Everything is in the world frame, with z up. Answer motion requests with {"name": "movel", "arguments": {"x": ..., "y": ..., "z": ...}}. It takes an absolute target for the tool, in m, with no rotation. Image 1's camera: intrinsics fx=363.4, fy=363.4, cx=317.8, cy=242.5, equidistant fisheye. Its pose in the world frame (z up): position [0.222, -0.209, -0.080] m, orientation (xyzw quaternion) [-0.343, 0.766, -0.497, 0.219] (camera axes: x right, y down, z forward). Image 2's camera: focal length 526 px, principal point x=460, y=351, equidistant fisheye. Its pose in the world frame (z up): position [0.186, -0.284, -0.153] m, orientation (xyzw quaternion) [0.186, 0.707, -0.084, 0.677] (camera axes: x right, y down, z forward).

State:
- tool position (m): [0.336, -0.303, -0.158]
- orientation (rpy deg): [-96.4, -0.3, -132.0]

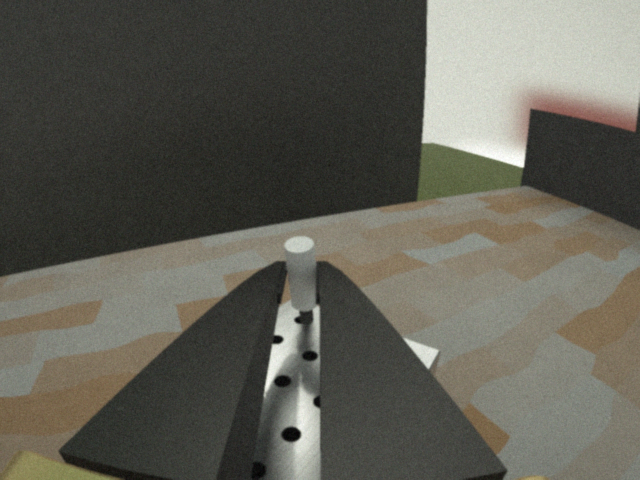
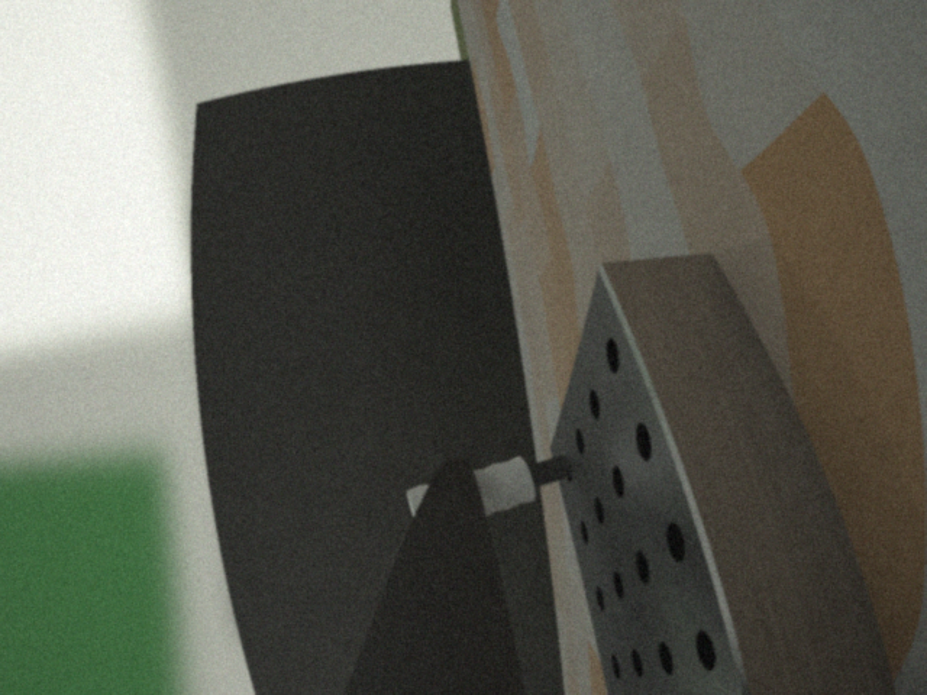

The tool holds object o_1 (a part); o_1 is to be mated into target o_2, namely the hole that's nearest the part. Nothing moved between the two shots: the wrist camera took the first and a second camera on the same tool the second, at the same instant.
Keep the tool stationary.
{"name": "movel", "arguments": {"x": 0.336, "y": -0.303, "z": -0.158}}

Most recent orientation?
[-96.4, -0.3, -132.0]
